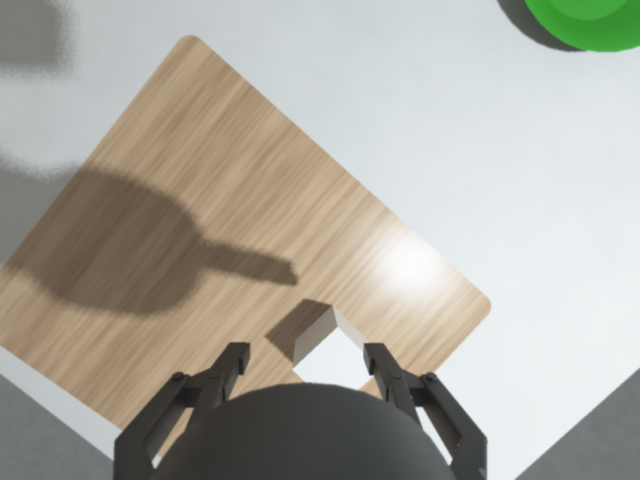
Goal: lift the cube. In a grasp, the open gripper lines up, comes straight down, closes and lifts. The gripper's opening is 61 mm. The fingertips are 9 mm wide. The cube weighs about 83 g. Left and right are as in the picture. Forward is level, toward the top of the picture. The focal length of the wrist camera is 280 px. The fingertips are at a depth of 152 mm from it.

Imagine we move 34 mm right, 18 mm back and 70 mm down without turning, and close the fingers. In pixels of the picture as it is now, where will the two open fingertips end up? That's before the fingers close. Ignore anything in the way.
[313, 325] and [388, 326]

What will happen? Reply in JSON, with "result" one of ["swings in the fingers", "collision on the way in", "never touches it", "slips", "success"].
{"result": "slips"}

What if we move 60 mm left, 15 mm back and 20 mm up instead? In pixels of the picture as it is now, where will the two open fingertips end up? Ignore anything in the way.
[113, 404] and [245, 403]

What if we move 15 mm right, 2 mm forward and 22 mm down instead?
[282, 327] and [380, 328]
